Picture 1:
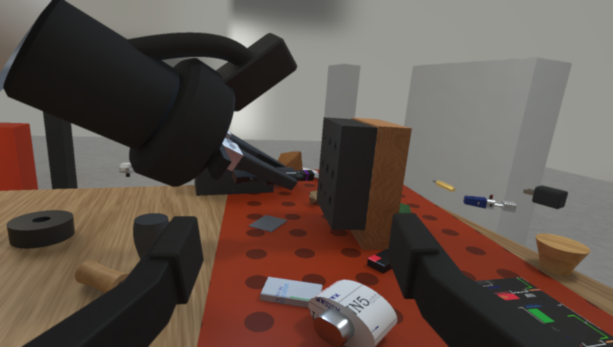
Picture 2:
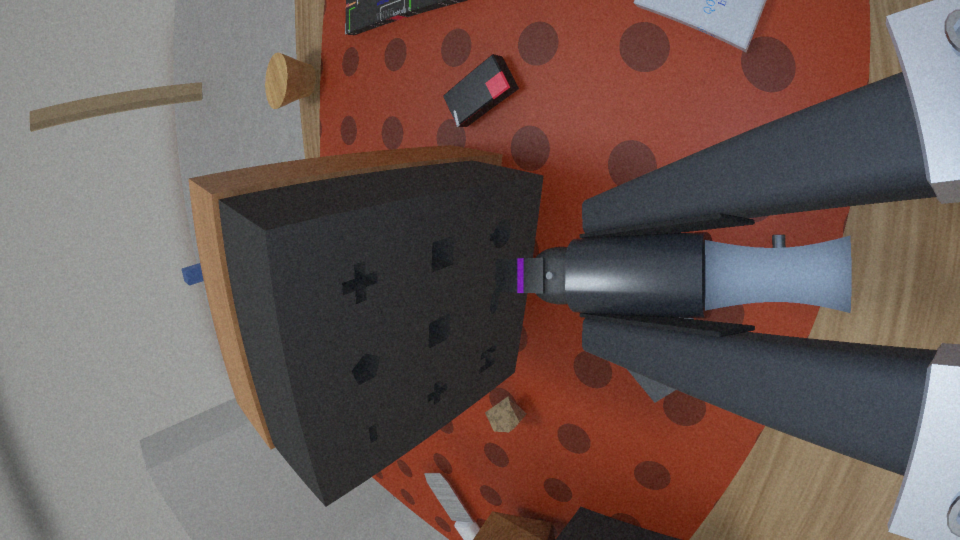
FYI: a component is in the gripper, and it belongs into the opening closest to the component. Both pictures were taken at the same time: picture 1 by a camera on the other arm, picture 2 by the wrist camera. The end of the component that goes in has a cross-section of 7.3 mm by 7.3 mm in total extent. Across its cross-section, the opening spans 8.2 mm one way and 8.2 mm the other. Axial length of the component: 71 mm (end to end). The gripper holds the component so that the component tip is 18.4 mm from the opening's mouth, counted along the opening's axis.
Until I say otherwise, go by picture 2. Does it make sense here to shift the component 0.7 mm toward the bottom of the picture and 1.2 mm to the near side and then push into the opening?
Not yet. Tilt the component's back end 16° toward the bottom of the picture and 12° to the far side, pivoting on its tip. Turn it 16° counterclockwise, as seen from its back end. Then make that move, and push it straight in.
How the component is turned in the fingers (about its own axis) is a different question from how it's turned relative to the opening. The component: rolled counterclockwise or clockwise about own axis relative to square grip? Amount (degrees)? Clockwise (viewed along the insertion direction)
0°
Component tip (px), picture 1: (312, 175)
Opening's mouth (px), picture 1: (332, 174)
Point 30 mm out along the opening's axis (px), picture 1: (299, 173)
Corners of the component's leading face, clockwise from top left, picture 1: (311, 169), (315, 173), (313, 180), (309, 176)
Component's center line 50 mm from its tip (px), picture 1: (259, 176)
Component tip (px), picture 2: (505, 275)
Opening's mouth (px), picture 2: (443, 253)
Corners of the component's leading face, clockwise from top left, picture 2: (494, 259), (514, 260), (514, 290), (494, 291)
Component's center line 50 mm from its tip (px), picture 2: (730, 275)
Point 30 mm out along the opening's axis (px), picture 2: (544, 294)
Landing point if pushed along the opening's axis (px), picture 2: (446, 252)
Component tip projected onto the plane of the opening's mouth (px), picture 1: (332, 176)
